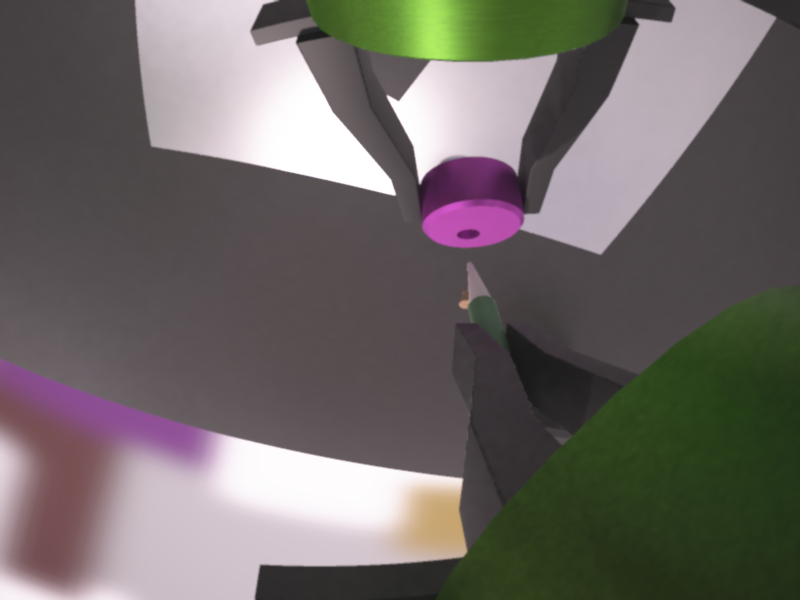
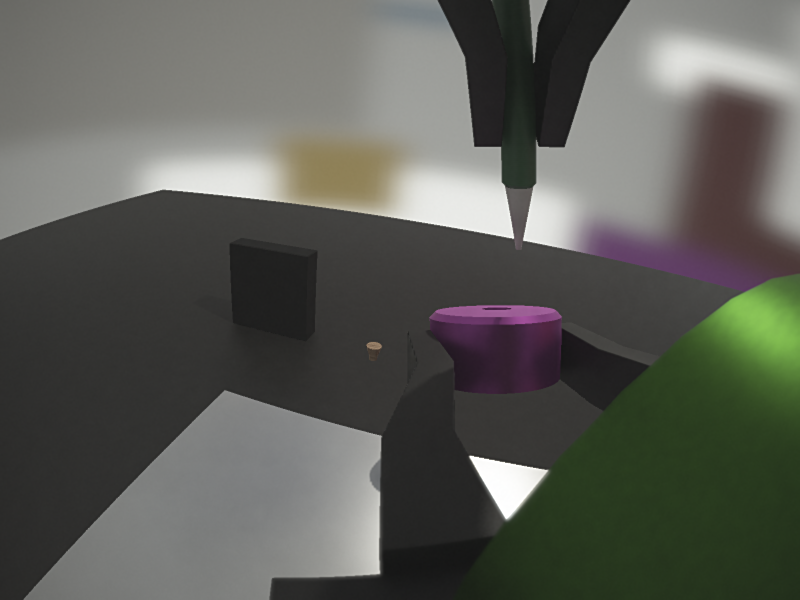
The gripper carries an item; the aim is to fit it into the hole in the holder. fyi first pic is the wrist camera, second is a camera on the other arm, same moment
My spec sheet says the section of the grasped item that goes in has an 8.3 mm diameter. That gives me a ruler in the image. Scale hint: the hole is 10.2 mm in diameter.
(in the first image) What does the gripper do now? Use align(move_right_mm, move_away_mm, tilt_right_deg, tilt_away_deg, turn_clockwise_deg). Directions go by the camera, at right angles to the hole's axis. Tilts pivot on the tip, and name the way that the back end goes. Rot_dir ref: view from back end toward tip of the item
align(0.7, 15.5, -8, 23, 0)
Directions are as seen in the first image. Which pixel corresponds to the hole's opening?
[468, 234]
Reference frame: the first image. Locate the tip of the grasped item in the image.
[469, 263]
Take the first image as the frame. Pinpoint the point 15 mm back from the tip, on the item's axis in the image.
[478, 293]
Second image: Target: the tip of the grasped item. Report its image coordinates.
[518, 249]
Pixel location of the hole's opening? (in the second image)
[496, 308]
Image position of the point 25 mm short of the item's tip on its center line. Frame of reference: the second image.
[518, 167]
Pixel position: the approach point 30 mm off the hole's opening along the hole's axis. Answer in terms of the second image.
[494, 219]
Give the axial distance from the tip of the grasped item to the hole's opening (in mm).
19.2
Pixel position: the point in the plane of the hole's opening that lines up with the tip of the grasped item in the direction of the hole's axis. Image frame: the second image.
[519, 312]
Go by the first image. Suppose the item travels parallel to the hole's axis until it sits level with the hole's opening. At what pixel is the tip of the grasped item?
[465, 218]
